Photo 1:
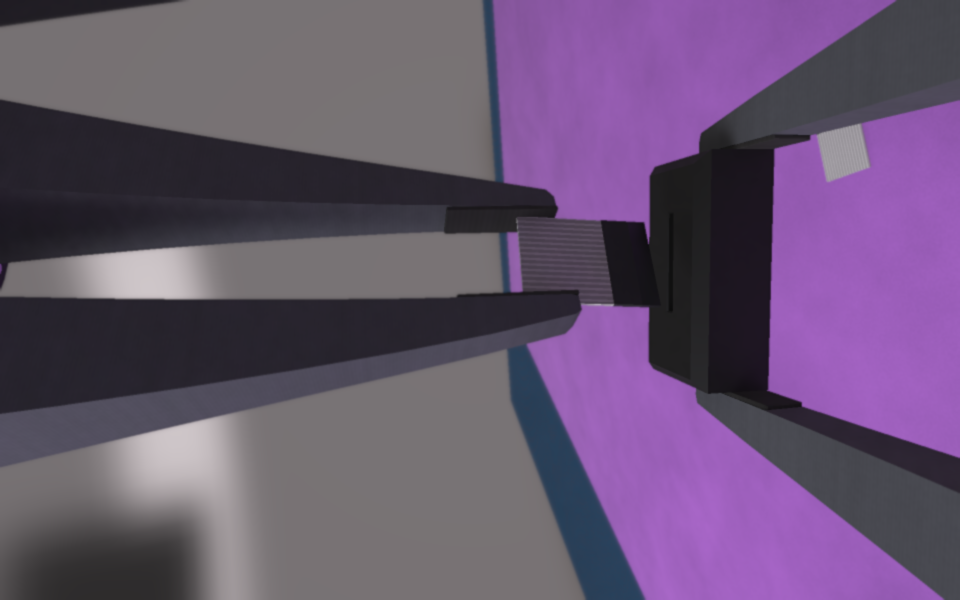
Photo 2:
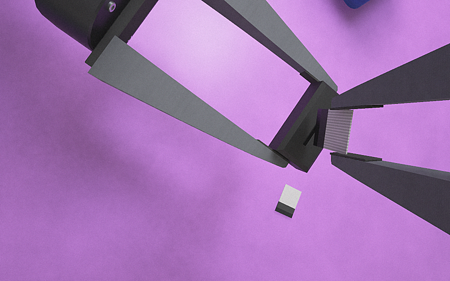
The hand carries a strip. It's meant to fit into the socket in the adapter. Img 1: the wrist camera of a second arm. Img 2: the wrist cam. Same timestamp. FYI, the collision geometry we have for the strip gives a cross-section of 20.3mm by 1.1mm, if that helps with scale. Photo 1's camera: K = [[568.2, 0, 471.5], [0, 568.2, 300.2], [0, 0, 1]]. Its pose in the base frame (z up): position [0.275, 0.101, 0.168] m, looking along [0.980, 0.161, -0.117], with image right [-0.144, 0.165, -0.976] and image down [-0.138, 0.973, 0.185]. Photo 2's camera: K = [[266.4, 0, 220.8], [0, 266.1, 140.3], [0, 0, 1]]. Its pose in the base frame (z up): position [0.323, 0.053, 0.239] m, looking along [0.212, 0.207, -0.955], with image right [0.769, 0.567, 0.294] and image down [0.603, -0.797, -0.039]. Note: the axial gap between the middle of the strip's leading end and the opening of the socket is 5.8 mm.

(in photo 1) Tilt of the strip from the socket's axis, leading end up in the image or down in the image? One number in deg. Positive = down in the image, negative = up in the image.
4
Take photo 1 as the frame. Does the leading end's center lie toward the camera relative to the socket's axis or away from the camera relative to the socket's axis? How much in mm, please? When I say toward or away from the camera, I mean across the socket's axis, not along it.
3.0 mm toward
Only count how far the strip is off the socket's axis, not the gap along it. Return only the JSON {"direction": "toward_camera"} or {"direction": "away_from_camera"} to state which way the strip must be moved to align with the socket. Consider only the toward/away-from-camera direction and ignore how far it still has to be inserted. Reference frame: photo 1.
{"direction": "away_from_camera"}
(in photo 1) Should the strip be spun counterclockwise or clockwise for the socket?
Clockwise
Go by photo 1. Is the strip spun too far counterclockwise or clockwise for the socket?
Counterclockwise
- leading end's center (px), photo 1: (651, 263)
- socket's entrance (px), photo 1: (670, 262)
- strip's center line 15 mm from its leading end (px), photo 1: (583, 260)
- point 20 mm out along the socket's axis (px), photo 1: (582, 265)
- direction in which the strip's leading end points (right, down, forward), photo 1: [0.99, 0.03, 0.14]
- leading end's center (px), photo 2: (316, 127)
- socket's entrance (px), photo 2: (314, 129)
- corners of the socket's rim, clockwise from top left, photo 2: (323, 113), (326, 115), (305, 146), (302, 143)
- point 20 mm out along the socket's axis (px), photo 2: (336, 131)
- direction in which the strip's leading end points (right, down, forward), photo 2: [-0.17, -0.14, 0.98]
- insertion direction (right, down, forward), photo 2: [-0.21, -0.08, 0.98]
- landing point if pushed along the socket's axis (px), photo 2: (310, 126)
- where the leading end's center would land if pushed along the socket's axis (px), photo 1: (676, 262)
